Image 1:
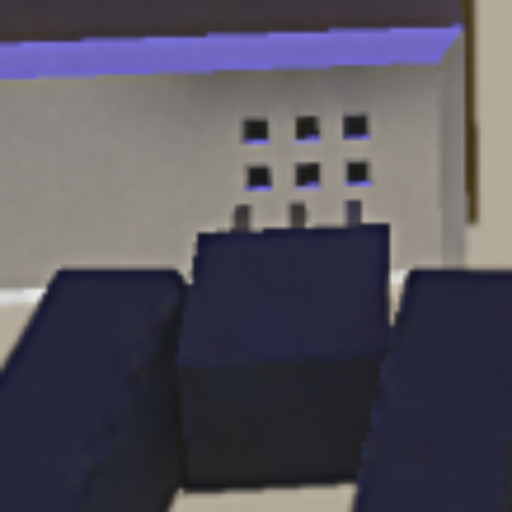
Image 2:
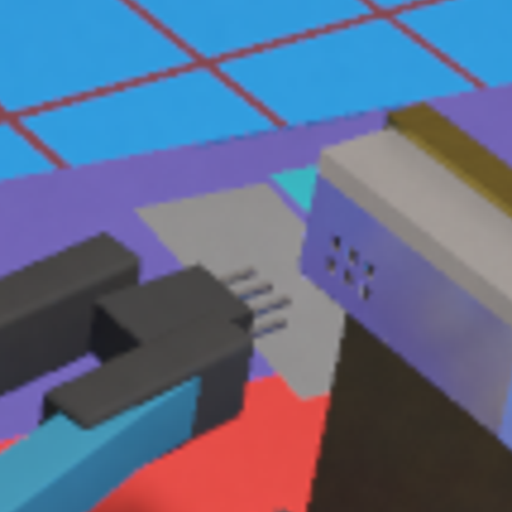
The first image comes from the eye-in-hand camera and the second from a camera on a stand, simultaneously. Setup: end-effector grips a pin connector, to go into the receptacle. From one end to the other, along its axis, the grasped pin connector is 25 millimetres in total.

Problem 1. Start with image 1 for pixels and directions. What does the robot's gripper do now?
It's lined up and straight, so slide it straight in.
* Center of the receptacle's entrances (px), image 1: [307, 152]
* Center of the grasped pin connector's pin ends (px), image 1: [298, 236]
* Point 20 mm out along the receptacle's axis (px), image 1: [299, 276]
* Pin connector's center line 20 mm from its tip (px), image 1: [289, 385]
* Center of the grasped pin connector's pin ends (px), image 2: [268, 296]
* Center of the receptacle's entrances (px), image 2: [349, 266]
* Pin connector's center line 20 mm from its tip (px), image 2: [146, 339]
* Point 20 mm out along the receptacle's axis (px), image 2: [232, 308]
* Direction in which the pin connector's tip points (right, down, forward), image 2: [0.74, -0.18, 0.65]
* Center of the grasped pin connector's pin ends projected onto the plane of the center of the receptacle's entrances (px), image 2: [350, 267]
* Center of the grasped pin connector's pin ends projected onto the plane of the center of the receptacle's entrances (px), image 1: [304, 152]
